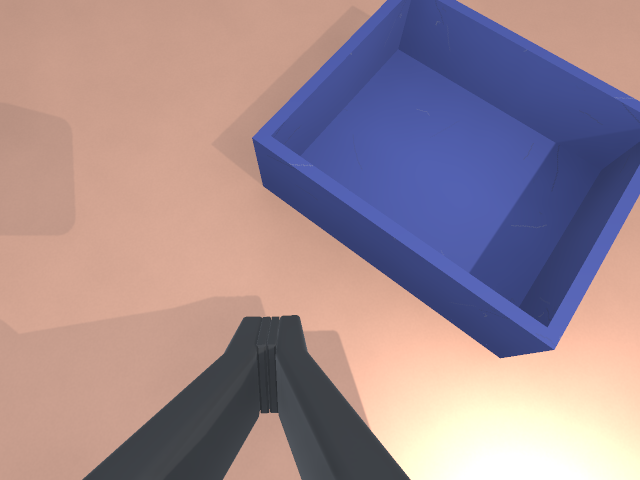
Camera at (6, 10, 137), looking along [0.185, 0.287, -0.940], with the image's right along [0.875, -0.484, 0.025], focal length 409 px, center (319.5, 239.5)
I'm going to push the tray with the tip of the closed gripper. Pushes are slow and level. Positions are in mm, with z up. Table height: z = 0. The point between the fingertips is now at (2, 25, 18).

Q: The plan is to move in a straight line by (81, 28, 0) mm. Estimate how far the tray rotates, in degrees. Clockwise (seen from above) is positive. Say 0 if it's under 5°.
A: 0

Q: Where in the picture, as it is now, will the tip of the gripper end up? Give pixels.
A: (450, 153)
